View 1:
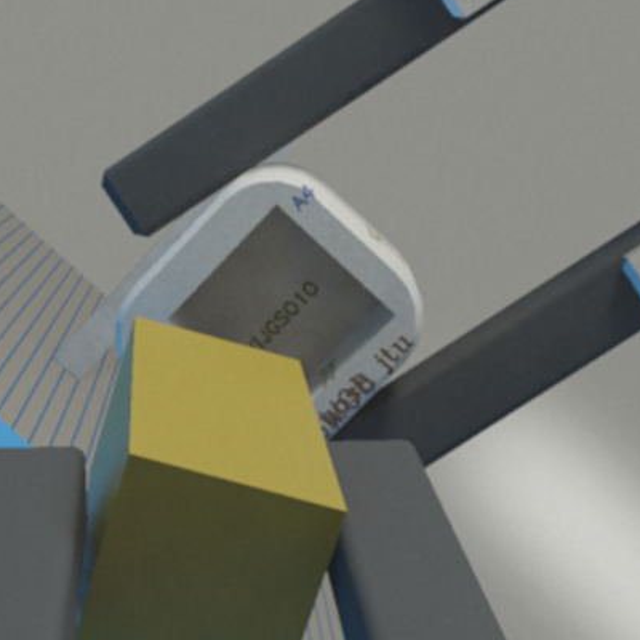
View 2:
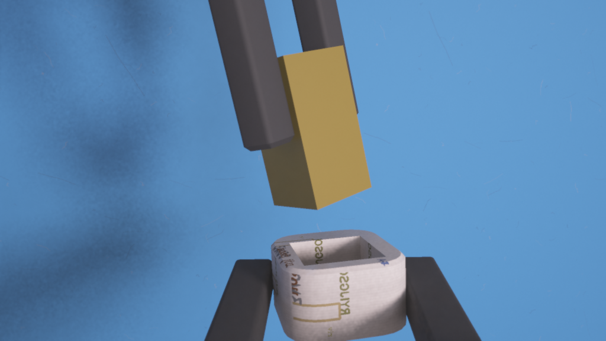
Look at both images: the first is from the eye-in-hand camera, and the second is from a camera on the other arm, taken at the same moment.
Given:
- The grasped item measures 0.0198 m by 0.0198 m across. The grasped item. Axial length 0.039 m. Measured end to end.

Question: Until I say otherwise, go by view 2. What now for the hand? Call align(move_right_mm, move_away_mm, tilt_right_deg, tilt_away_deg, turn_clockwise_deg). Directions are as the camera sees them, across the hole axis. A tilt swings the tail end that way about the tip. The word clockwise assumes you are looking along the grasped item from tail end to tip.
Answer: align(2.8, -13.4, 10, 3, 26)
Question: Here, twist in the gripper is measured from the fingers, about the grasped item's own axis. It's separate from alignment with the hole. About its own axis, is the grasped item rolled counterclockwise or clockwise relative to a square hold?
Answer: Clockwise
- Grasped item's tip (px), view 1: (193, 415)
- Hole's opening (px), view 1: (280, 317)
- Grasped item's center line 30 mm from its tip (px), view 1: (202, 535)
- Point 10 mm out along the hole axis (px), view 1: (277, 333)
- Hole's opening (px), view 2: (334, 249)
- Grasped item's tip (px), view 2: (322, 196)
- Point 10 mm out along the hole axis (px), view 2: (333, 210)
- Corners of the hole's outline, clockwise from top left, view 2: (289, 243), (359, 235), (386, 256), (304, 265)
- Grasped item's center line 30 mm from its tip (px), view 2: (298, 90)
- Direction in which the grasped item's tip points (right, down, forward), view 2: [0.22, 0.96, 0.16]
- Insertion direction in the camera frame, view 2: [0.05, 0.99, 0.13]
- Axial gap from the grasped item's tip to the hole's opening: 11.3 mm
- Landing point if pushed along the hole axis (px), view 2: (323, 235)
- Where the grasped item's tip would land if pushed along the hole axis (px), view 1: (202, 391)
